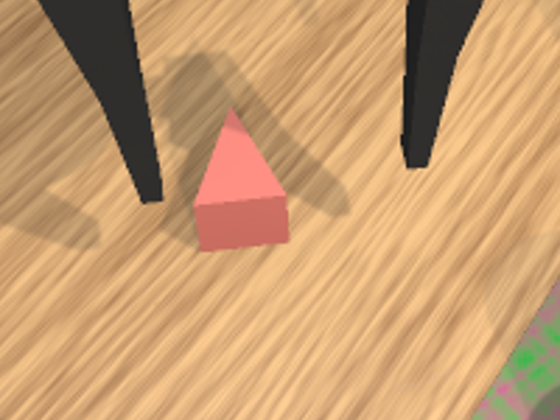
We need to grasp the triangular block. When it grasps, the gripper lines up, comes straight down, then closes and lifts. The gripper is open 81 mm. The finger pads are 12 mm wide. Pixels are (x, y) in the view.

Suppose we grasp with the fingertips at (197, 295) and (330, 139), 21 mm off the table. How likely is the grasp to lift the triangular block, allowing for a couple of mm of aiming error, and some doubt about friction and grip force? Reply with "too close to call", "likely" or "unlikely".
too close to call
